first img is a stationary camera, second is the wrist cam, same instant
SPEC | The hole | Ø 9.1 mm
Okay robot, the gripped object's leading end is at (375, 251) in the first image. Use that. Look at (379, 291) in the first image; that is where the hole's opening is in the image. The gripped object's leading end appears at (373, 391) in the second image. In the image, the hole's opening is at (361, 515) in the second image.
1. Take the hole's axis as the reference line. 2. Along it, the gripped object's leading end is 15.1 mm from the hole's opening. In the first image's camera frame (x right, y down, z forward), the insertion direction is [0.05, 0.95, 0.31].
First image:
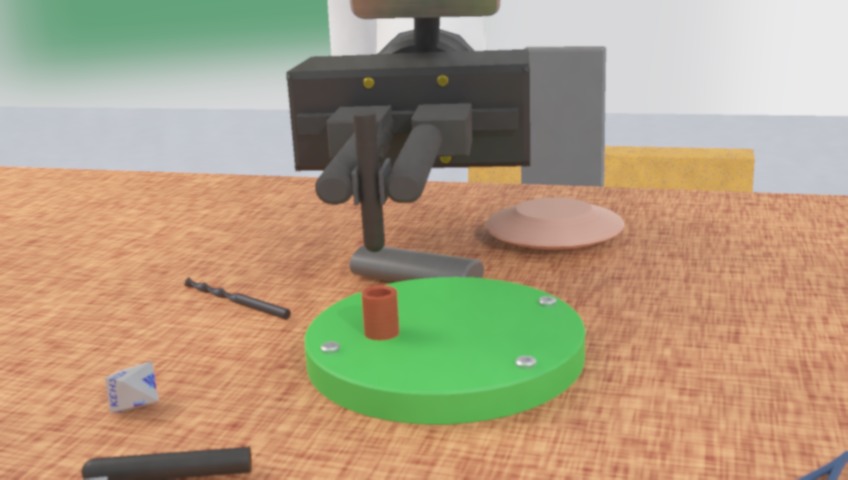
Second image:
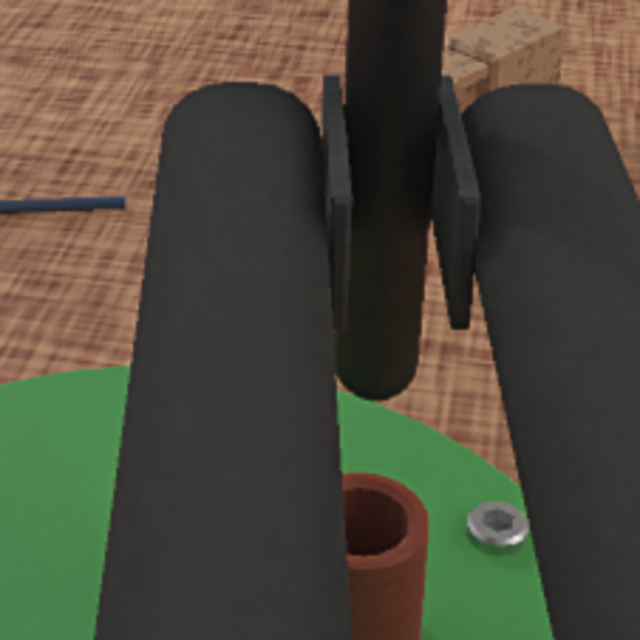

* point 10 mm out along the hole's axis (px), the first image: (377, 265)
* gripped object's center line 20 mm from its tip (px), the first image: (371, 197)
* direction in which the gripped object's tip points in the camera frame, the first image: [0.06, 0.95, 0.31]
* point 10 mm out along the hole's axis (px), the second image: (365, 434)
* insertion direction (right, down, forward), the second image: [-0.01, 0.88, 0.47]
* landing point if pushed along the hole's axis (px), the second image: (367, 515)
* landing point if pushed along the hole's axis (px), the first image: (377, 291)
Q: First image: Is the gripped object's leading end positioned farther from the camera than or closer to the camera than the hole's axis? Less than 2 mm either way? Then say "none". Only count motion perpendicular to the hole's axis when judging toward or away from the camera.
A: none
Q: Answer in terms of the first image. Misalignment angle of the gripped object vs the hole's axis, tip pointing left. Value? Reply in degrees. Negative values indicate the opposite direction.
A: -1
